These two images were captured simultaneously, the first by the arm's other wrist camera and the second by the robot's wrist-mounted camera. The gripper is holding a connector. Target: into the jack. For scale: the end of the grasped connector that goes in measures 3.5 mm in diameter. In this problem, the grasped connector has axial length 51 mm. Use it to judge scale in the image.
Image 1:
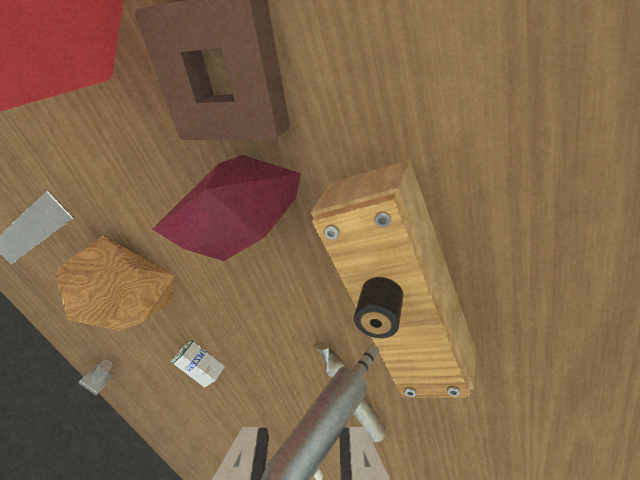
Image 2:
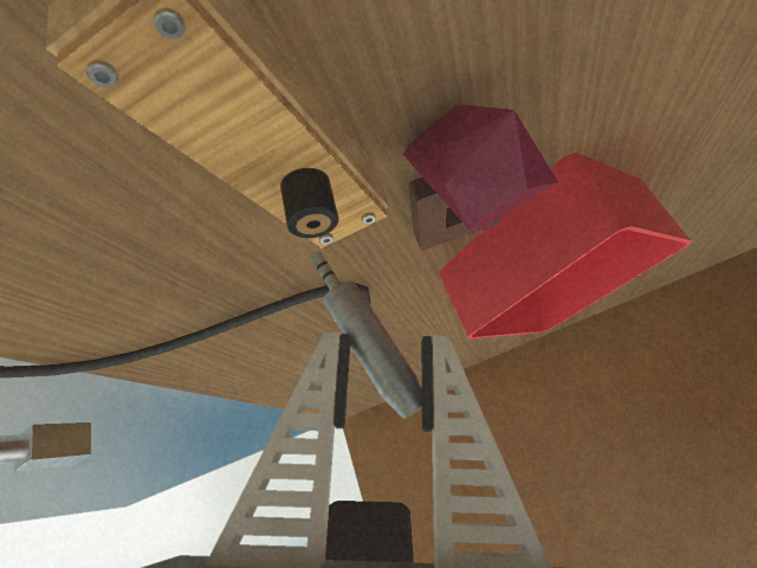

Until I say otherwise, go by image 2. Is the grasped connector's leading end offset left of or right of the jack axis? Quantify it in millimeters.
Left, 1.4 mm

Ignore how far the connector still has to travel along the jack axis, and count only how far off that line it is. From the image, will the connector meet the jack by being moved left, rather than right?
No

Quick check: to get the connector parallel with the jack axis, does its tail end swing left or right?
Left

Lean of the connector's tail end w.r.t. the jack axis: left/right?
Right

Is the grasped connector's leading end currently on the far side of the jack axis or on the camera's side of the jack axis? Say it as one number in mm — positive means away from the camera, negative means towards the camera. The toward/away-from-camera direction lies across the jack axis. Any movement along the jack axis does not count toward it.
+0.1

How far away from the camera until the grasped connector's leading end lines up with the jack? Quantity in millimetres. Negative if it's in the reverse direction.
-0.1
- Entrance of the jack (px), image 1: (375, 323)
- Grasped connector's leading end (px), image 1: (375, 347)
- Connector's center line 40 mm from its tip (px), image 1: (296, 462)
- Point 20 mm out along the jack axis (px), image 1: (364, 374)
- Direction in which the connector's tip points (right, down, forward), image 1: [0.56, -0.45, 0.69]
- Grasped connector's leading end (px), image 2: (314, 254)
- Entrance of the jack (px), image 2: (313, 224)
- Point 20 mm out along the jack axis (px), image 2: (326, 283)
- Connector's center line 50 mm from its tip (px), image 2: (412, 407)
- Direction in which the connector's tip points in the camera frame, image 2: [-0.54, -0.77, 0.36]
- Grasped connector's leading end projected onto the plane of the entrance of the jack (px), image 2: (309, 225)
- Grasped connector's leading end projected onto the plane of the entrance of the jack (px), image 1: (380, 324)
